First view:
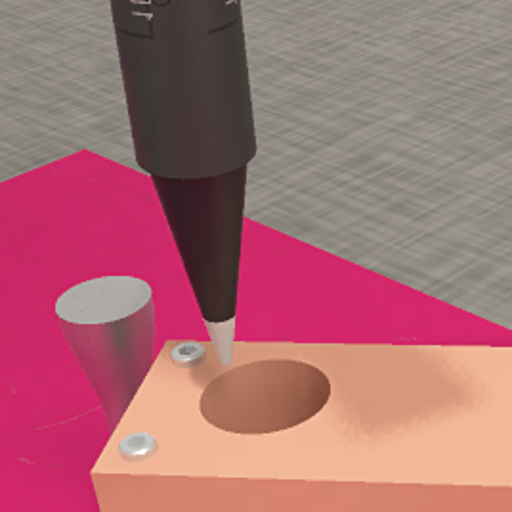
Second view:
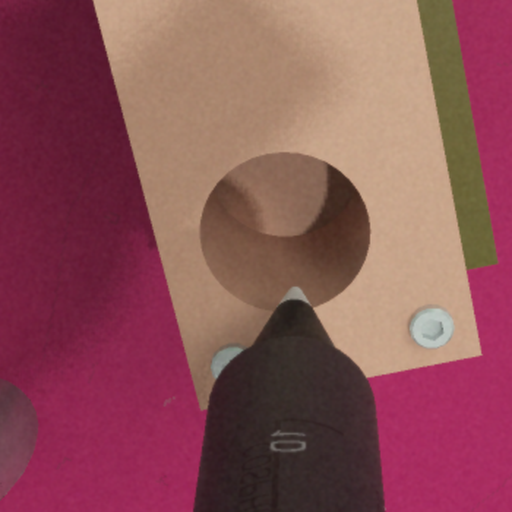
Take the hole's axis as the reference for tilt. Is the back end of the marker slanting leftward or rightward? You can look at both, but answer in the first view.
It slants rightward.
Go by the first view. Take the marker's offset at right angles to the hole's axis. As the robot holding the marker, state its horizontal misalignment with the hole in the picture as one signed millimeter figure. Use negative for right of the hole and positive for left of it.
+5 mm
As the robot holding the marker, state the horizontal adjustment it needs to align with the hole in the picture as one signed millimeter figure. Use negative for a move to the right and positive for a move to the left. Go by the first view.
-5 mm
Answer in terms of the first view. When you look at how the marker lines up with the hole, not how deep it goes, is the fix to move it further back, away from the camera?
No
